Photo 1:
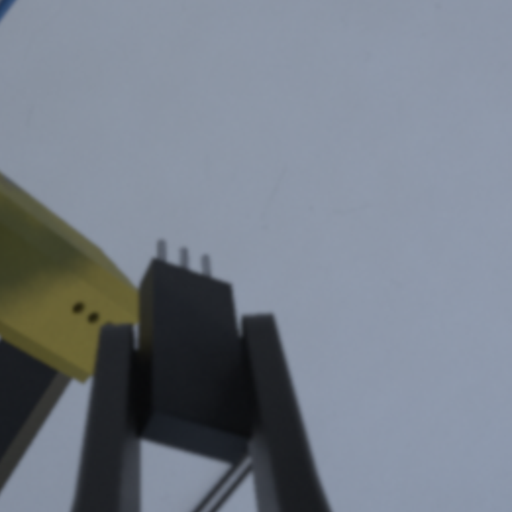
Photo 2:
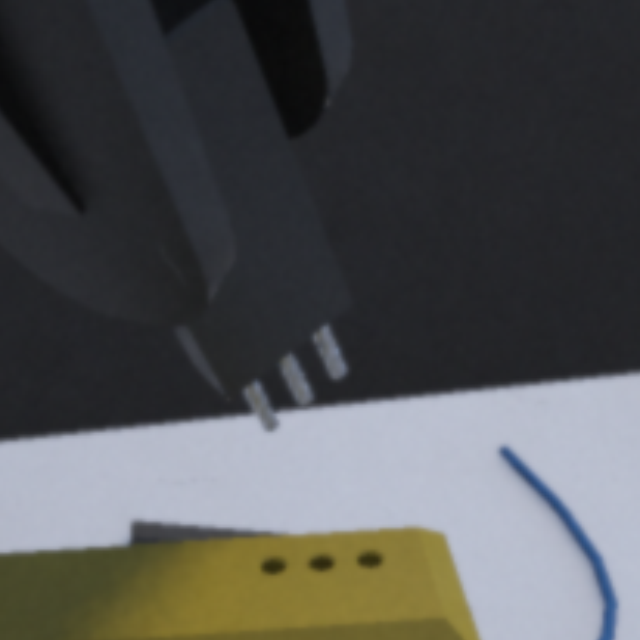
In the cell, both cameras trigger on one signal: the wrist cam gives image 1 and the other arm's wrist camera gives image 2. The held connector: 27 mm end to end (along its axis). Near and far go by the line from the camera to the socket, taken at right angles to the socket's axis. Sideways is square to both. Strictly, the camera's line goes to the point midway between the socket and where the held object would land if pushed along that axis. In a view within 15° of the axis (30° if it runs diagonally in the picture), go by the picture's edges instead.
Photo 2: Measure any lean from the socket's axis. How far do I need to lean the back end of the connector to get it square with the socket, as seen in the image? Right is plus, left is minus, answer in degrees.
15.9°

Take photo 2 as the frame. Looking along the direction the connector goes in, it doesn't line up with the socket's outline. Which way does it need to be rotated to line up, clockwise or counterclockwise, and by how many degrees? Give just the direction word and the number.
clockwise 26.9

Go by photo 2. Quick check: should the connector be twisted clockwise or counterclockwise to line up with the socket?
clockwise

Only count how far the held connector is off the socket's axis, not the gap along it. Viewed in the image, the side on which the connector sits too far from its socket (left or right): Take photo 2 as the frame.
Left

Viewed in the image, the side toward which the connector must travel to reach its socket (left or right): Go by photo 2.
Right

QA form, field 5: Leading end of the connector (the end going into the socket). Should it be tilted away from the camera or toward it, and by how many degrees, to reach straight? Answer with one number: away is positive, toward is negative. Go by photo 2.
-24.7°

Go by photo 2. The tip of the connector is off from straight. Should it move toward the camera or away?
toward

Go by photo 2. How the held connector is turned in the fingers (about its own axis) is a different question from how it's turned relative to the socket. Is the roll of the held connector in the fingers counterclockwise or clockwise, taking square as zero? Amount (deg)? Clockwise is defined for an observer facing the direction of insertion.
clockwise, 26.5°

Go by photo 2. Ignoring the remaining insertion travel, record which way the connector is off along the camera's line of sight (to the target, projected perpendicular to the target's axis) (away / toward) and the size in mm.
Away, 11.8 mm

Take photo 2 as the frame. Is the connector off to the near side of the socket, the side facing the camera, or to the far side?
far
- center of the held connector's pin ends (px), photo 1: (183, 250)
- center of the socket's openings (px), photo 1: (93, 318)
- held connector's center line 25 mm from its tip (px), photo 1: (194, 424)
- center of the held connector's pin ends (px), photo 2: (304, 398)
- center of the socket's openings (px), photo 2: (320, 561)
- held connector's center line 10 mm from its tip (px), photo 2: (251, 289)
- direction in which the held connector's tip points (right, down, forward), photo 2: [0.29, 0.50, 0.81]
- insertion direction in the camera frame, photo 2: [0.01, 0.83, 0.55]
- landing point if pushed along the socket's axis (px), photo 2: (305, 445)
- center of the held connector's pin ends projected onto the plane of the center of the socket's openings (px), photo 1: (168, 236)
